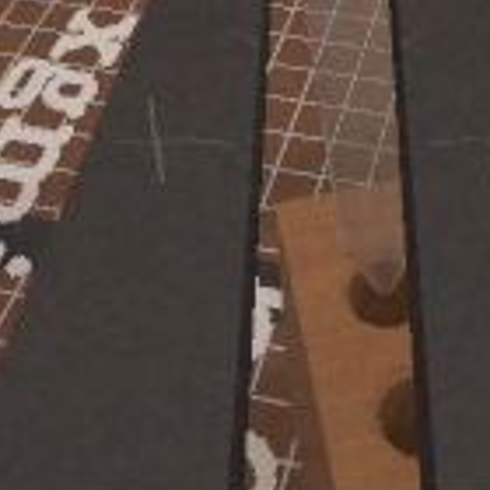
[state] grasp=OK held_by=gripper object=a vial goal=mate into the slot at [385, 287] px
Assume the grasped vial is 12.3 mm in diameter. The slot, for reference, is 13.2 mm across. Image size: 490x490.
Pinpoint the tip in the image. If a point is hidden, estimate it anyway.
(385, 285)
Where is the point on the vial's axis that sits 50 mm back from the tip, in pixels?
(352, 39)
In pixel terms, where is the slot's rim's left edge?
(346, 287)
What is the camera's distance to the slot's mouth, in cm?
24.3 cm
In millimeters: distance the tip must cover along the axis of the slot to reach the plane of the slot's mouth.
11.9 mm
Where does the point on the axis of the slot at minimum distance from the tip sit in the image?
(384, 236)
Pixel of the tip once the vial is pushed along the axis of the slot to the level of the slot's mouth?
(386, 337)
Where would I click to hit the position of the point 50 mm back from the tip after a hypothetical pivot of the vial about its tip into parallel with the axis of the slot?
(379, 37)
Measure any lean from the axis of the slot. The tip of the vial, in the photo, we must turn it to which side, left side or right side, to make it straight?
left
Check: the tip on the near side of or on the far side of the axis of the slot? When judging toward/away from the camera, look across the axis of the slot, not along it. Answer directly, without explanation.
near side
